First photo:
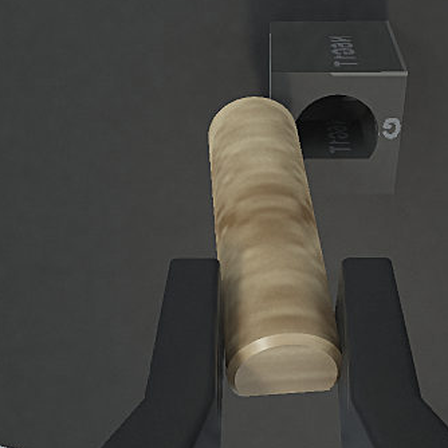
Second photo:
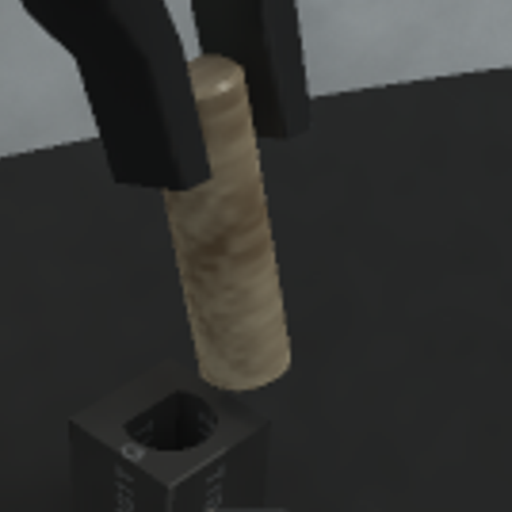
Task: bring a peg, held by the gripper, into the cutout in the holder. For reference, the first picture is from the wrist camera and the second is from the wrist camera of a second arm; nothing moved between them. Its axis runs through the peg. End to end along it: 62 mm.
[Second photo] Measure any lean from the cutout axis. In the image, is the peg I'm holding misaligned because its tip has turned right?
Yes

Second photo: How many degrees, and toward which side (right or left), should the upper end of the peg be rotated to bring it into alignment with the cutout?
11° to the right

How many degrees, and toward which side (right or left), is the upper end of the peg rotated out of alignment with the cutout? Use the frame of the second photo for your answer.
11° to the left

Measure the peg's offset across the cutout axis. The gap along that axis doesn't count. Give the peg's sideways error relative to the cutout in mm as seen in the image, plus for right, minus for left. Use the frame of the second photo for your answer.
+14 mm

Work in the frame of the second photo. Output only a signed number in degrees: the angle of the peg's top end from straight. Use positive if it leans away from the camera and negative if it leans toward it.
3

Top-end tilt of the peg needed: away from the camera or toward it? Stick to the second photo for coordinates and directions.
The top end needs tilting 3° toward the camera.

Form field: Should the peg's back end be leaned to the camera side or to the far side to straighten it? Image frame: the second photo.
The back end should be leaned 3° to the camera side.

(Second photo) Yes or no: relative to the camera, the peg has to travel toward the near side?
Yes

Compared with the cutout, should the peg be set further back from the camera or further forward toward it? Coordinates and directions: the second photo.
Further forward

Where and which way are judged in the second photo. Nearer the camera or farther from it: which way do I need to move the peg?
Nearer the camera.
